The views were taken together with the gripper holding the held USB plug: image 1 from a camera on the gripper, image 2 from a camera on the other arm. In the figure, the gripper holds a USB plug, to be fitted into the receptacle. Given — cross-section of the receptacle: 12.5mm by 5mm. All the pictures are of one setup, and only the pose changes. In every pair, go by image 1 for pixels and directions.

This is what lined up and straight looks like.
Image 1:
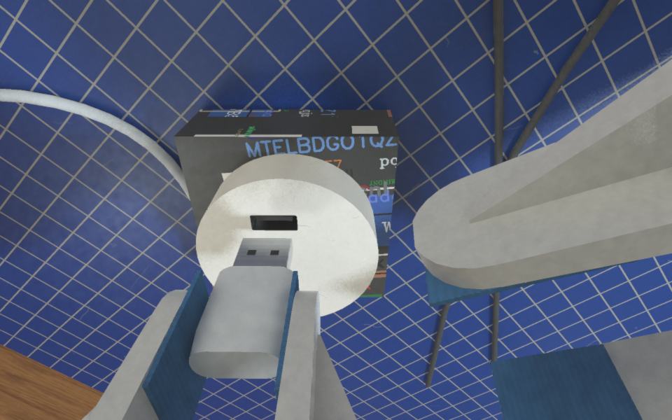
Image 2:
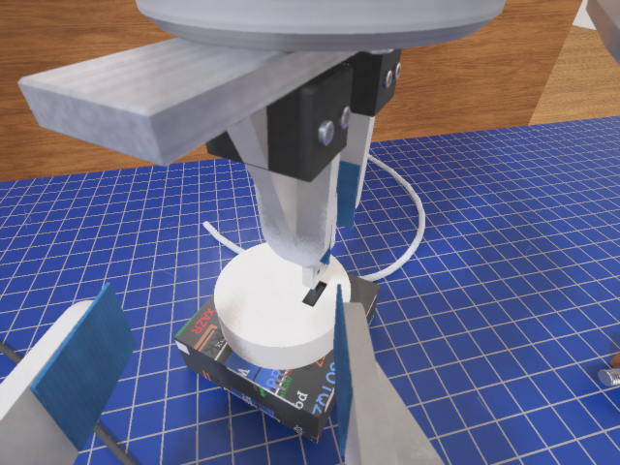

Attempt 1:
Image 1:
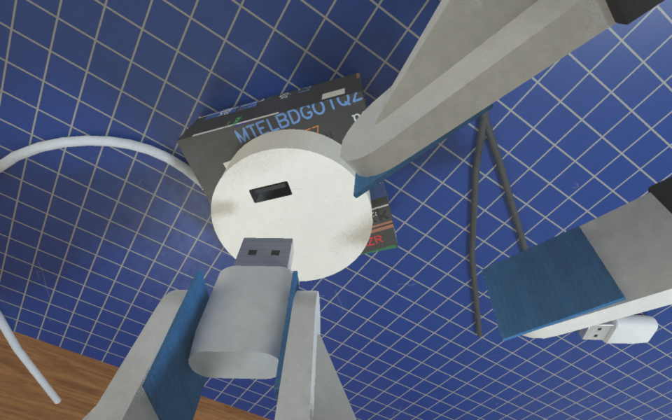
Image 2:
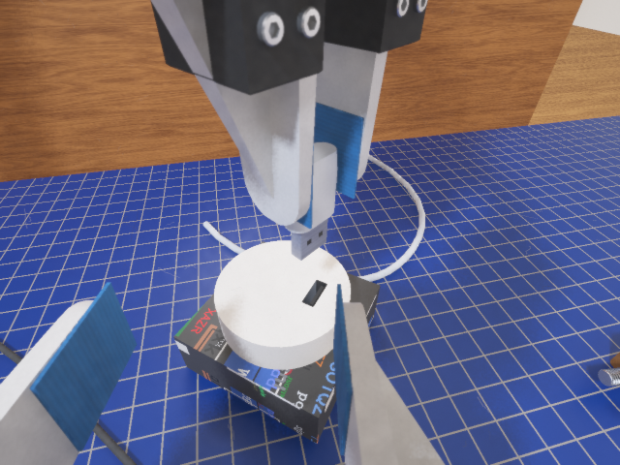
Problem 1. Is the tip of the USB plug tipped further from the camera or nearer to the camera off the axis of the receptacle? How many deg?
0°

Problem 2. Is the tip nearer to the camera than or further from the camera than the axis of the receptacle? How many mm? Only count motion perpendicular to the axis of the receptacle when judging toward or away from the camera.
nearer, 2 mm
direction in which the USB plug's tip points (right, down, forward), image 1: [0.03, -0.55, 0.83]

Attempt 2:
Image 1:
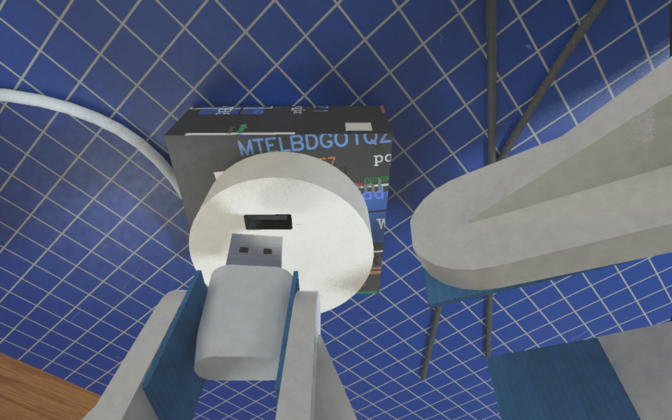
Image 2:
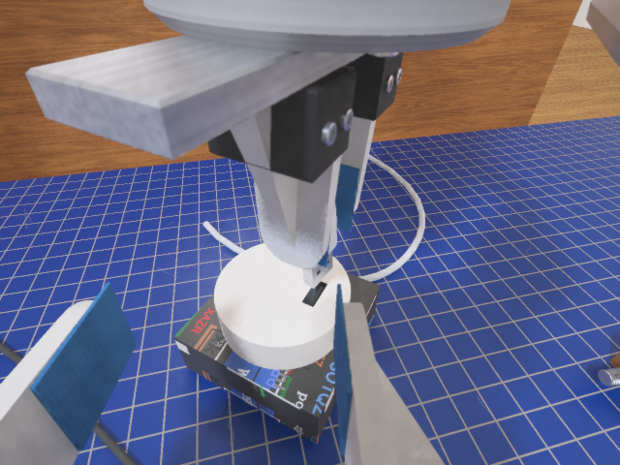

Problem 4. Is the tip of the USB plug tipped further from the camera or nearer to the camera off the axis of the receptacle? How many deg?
nearer, 1°

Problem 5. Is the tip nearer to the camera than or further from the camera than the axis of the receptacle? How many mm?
0 mm
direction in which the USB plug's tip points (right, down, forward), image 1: [-0.09, -0.60, 0.79]

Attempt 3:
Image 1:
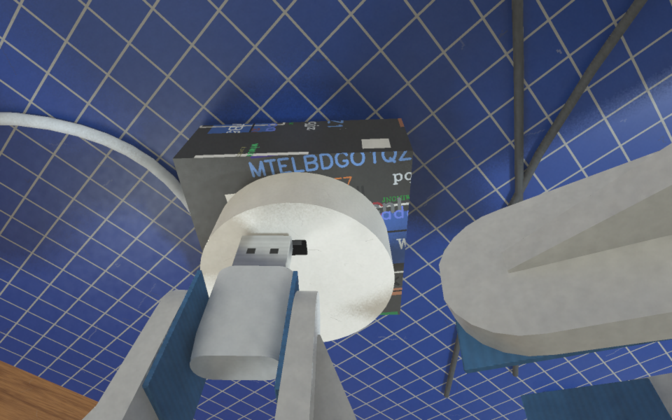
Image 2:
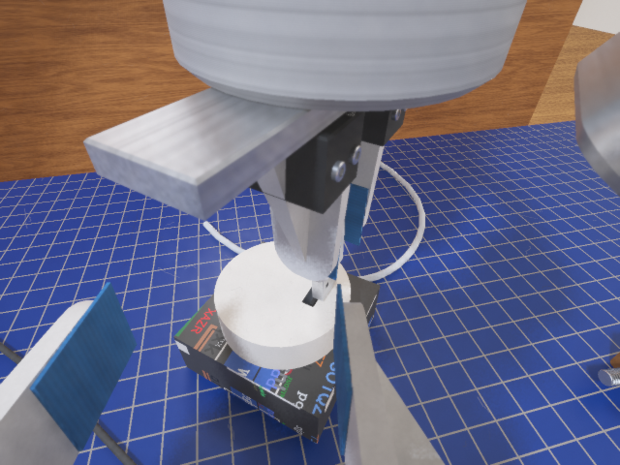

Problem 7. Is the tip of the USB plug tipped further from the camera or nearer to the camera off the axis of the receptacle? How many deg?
nearer, 2°

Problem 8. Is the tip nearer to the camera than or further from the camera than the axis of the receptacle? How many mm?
nearer, 2 mm
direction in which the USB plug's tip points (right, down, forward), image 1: [0.01, -0.59, 0.81]

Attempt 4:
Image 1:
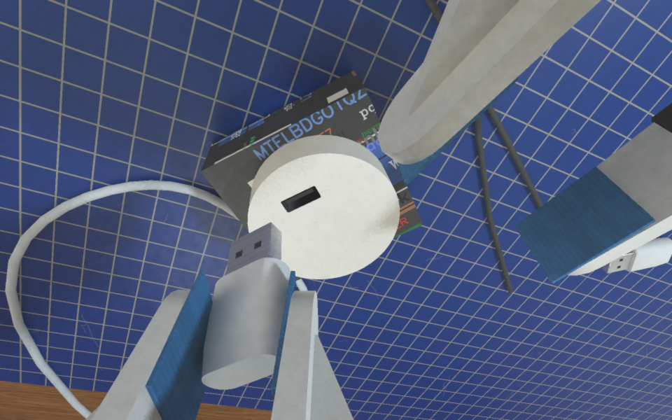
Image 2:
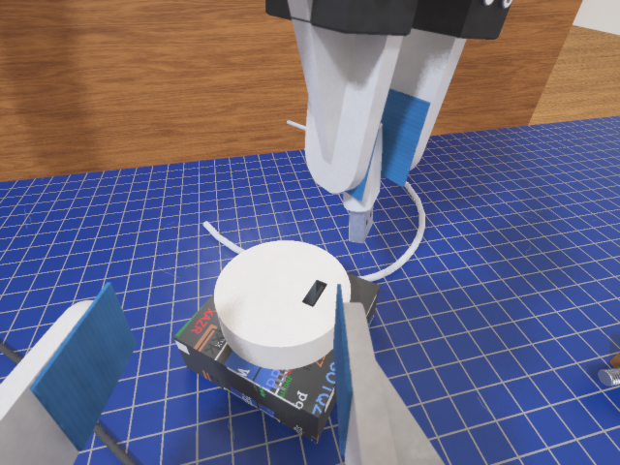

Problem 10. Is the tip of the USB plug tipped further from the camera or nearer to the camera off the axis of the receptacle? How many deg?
nearer, 9°

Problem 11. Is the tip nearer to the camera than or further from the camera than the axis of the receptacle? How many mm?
nearer, 7 mm
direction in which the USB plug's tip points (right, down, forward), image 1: [-0.09, -0.66, 0.74]
